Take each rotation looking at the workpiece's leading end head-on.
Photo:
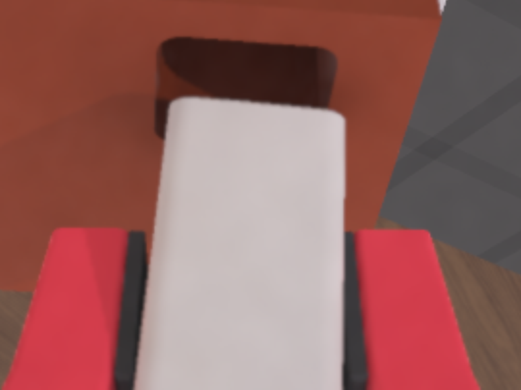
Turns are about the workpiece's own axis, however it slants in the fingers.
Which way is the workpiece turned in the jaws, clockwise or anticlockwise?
Anticlockwise
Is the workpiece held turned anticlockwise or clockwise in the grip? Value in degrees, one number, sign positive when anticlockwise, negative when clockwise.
3.6
